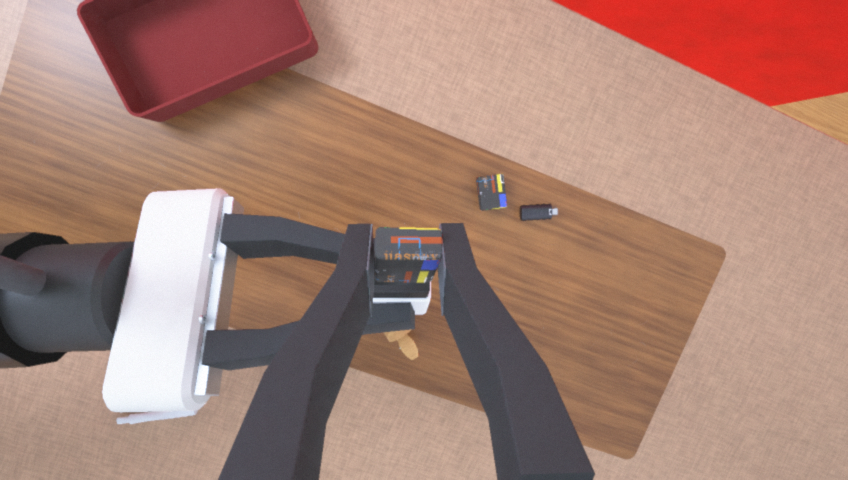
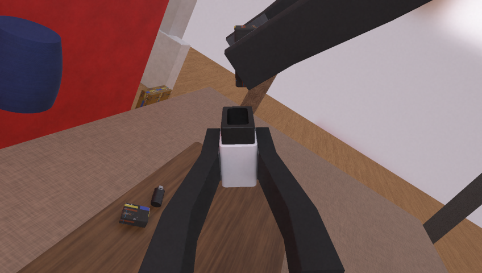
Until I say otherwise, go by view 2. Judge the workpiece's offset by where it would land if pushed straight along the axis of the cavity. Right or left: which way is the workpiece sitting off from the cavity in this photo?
right
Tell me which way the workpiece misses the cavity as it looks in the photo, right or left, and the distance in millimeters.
Right, 5.4 millimeters
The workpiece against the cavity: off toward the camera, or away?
away
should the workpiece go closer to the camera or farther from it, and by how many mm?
closer to the camera, 3.5 mm
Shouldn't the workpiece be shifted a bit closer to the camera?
Yes
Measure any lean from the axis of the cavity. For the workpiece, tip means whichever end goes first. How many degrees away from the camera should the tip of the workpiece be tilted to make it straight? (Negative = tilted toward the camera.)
2°
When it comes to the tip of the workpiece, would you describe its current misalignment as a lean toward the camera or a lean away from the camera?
Toward
